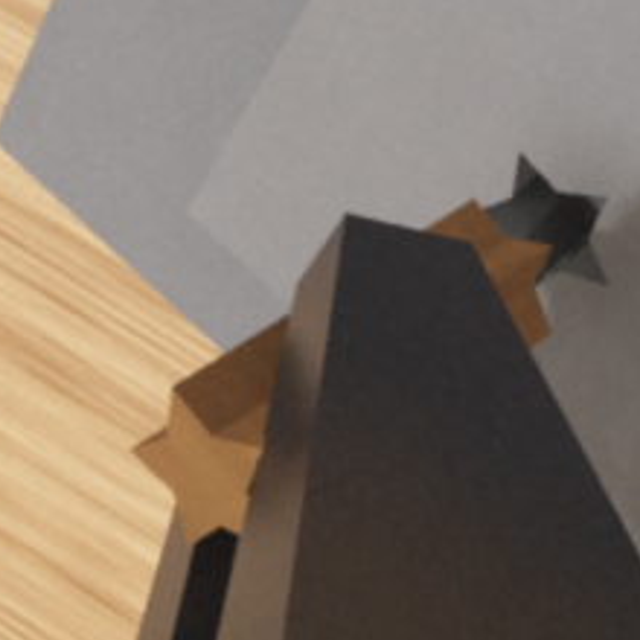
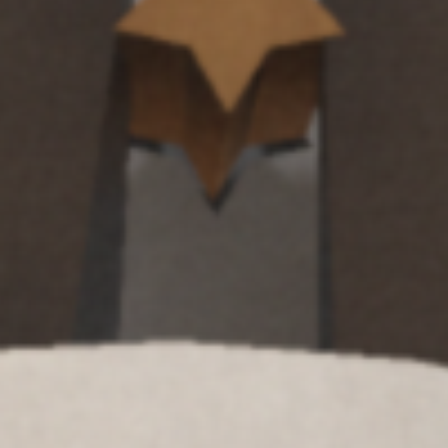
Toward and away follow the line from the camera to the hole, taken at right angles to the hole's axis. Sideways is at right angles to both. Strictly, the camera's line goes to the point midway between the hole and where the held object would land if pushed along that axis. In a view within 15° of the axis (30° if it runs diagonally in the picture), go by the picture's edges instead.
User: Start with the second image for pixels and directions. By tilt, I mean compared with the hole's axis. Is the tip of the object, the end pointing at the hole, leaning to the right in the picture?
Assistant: No

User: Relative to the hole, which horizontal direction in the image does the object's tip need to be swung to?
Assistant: Right

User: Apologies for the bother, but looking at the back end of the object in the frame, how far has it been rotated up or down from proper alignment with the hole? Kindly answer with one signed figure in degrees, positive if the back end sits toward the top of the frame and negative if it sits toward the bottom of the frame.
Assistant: +6°

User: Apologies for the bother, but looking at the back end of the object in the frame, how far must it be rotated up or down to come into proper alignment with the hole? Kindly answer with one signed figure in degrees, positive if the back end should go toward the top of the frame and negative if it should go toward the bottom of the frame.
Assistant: -6°
